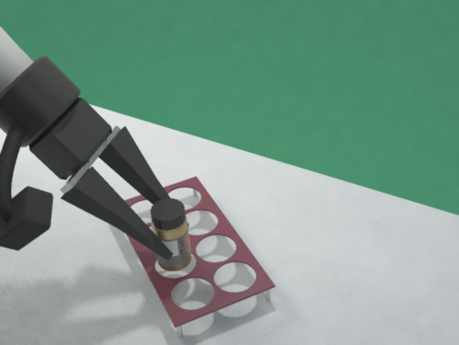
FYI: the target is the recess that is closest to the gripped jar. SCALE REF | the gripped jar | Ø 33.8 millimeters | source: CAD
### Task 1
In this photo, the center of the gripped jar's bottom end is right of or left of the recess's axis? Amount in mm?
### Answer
0 mm
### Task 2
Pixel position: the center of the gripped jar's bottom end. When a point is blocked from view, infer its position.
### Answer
(174, 260)
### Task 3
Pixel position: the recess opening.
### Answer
(175, 262)
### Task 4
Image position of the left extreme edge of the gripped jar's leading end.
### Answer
(159, 262)
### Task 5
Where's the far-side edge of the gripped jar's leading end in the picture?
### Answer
(173, 249)
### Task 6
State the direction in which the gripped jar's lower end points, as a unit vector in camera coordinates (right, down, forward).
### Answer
[0.05, 0.78, 0.62]
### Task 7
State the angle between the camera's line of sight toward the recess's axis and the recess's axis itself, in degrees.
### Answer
44.7 degrees
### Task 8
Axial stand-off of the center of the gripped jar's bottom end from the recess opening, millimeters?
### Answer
3 mm
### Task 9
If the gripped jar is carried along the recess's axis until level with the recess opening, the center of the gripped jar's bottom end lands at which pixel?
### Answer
(175, 262)
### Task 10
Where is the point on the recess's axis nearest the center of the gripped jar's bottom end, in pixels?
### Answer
(175, 260)
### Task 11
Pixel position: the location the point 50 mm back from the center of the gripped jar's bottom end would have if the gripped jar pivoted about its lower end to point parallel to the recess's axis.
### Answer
(169, 223)
